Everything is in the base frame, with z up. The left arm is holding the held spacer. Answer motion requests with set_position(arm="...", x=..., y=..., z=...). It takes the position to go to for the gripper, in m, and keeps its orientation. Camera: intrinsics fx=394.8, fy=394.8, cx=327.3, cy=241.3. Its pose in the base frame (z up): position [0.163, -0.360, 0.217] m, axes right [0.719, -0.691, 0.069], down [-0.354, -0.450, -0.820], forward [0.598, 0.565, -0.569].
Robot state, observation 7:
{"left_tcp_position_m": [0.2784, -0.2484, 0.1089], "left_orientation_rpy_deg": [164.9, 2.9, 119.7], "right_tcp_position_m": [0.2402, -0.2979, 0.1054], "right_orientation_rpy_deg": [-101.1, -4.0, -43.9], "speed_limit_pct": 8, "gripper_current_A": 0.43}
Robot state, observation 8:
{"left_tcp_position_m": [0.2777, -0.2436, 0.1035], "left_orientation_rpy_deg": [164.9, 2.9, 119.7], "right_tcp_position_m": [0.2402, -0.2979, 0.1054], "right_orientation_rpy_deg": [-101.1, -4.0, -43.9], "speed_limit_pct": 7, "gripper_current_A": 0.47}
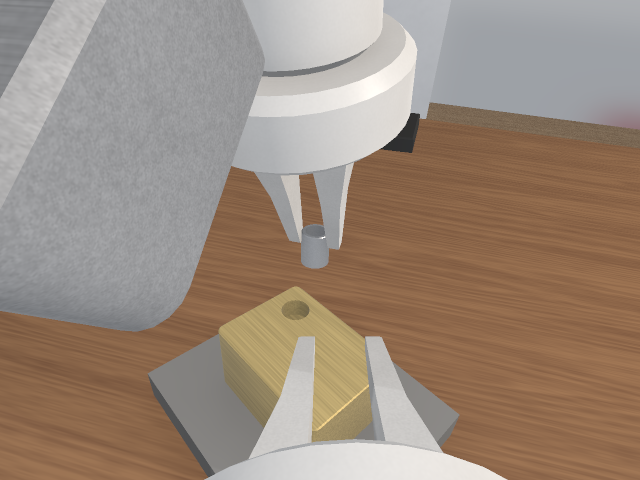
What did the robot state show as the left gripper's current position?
[0.2777, -0.2436, 0.1035]
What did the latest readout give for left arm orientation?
[164.9, 2.9, 119.7]
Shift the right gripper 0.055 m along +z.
set_position(arm="right", x=0.2402, y=-0.2979, z=0.1604)
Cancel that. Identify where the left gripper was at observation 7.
[0.2784, -0.2484, 0.1089]
